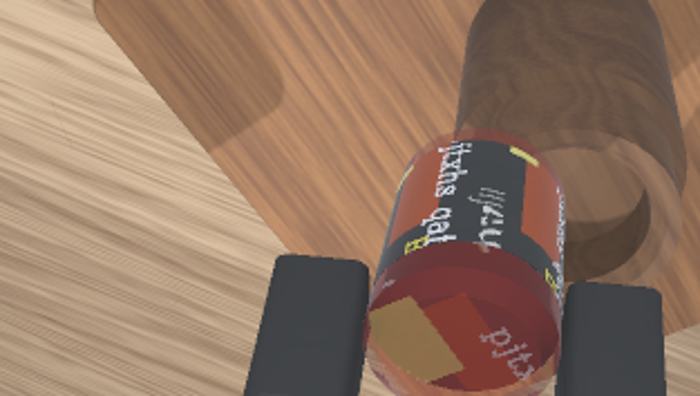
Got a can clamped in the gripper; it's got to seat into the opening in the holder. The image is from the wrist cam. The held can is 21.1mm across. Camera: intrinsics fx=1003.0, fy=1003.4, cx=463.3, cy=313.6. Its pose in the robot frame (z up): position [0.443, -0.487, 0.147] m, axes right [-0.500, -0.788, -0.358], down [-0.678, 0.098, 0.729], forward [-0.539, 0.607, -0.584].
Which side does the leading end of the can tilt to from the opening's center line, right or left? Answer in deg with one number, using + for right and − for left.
1.7
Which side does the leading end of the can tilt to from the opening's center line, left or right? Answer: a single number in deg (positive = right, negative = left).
1.7
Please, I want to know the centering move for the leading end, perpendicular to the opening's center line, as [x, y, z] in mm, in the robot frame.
[-12.2, -6.1, -2.2]
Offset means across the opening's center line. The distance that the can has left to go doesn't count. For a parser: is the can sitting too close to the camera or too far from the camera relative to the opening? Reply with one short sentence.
It is too close to the camera.
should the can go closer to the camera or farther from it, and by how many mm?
farther from the camera, 7.5 mm
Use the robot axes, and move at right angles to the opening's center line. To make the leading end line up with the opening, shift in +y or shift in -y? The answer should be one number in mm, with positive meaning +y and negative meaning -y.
-6.1
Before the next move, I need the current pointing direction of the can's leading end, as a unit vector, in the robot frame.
[-0.03, 0.33, -0.94]
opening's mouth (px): [569, 227]
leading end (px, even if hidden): [482, 193]
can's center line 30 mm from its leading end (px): [460, 347]
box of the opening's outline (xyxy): [487, 156, 652, 290]
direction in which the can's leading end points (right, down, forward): [0.09, -0.63, 0.77]
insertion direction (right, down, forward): [0.06, -0.65, 0.76]
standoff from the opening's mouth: 3.6 mm
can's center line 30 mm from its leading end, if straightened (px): [468, 351]
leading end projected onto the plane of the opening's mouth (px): [483, 178]
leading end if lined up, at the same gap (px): [569, 242]
